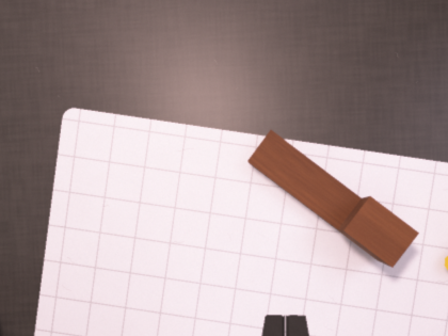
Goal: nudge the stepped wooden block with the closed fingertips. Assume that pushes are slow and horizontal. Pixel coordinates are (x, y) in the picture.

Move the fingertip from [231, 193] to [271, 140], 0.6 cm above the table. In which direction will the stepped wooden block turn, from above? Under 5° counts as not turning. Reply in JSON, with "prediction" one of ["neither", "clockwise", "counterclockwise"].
{"prediction": "clockwise"}
